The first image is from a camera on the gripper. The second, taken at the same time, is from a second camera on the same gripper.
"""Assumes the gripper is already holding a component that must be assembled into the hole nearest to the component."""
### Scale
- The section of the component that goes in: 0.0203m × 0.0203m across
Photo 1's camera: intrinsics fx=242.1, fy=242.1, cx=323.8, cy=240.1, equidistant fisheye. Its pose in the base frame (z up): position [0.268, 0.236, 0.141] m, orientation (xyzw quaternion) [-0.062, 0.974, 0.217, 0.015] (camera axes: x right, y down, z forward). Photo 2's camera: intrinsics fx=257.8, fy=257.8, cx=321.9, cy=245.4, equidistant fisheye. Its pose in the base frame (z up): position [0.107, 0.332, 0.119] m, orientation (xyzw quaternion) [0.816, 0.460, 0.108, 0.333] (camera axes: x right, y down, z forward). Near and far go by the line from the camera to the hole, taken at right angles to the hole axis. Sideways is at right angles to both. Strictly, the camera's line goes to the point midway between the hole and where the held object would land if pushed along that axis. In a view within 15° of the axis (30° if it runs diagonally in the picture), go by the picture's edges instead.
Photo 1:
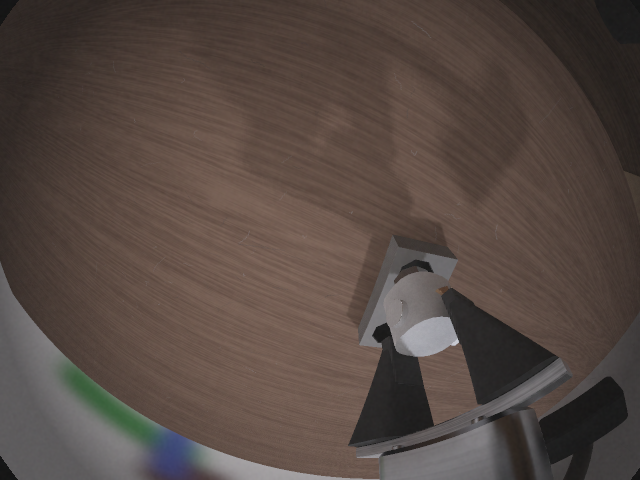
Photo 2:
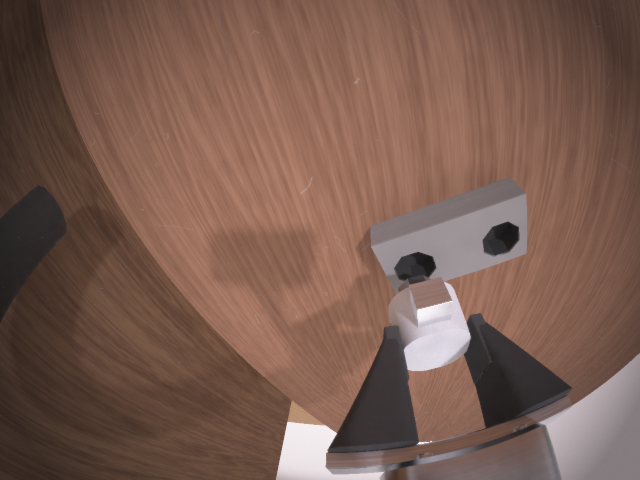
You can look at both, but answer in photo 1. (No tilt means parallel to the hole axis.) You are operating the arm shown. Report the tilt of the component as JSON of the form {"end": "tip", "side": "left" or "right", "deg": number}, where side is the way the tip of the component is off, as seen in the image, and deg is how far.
{"end": "tip", "side": "right", "deg": 3}
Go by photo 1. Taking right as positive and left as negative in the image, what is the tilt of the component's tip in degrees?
3°
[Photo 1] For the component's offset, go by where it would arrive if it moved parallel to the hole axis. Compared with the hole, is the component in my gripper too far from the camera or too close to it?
It's too close to the camera.
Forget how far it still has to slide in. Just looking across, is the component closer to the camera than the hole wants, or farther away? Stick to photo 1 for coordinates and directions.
closer
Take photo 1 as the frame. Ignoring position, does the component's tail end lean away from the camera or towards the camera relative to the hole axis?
Away
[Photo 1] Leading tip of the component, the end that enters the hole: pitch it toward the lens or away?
Away
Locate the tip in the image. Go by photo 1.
(411, 279)
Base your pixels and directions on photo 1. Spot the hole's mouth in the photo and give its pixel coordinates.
(415, 276)
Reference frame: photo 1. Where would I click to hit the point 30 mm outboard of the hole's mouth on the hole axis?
(429, 307)
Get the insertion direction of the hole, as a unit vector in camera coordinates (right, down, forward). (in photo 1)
[0.06, -0.42, 0.91]
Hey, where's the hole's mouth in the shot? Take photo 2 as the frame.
(415, 268)
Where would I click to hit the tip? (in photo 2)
(416, 289)
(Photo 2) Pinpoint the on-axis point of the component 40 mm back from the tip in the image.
(435, 349)
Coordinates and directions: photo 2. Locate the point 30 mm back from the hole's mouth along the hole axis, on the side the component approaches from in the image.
(422, 313)
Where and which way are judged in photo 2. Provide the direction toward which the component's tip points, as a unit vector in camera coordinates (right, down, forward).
[0.03, -0.55, 0.83]
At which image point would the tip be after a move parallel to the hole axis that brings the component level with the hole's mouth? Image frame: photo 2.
(414, 277)
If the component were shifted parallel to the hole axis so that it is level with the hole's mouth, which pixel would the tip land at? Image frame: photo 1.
(407, 271)
